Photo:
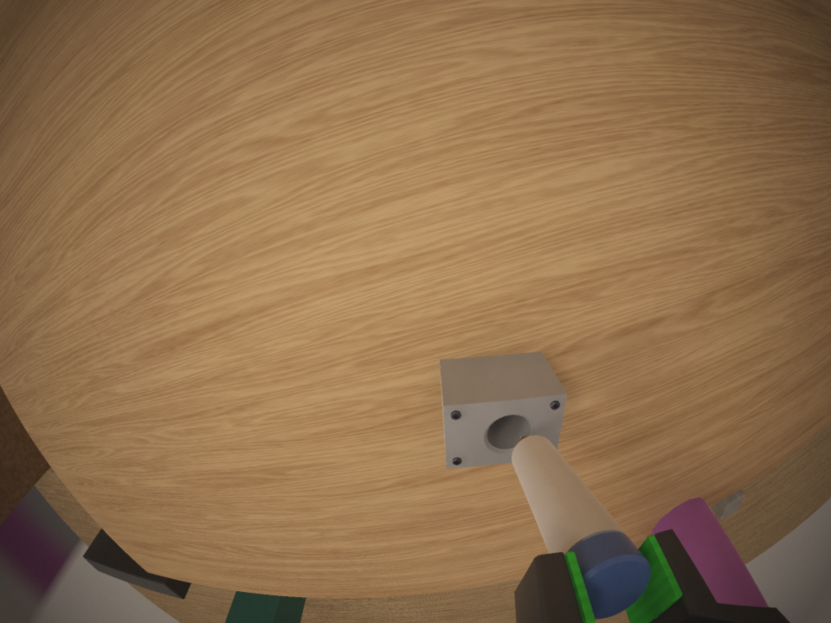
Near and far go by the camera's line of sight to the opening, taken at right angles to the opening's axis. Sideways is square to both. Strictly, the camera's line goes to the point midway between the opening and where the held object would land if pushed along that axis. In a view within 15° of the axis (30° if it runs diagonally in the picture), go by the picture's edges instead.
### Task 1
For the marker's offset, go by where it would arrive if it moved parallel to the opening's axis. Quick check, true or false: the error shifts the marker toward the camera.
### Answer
False

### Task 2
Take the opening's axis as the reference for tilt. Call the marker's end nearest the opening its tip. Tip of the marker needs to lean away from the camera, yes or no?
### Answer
No

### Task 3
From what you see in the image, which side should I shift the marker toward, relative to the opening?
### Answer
The left
